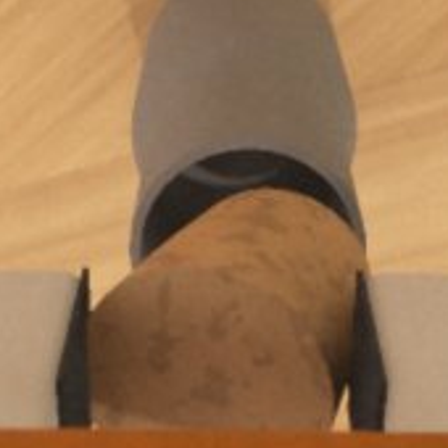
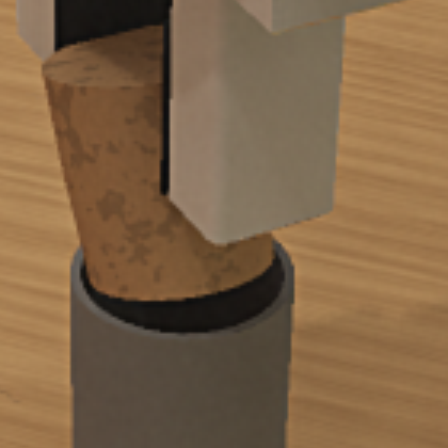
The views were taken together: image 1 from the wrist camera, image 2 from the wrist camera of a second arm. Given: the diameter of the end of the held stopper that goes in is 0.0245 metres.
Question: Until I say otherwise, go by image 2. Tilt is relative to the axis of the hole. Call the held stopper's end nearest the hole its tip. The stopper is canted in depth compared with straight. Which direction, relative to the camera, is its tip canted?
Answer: Toward the camera
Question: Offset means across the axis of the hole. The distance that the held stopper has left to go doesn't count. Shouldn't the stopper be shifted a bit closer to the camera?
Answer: No
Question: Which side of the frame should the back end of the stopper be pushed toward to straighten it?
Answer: Right
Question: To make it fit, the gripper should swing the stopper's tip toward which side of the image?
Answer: Left
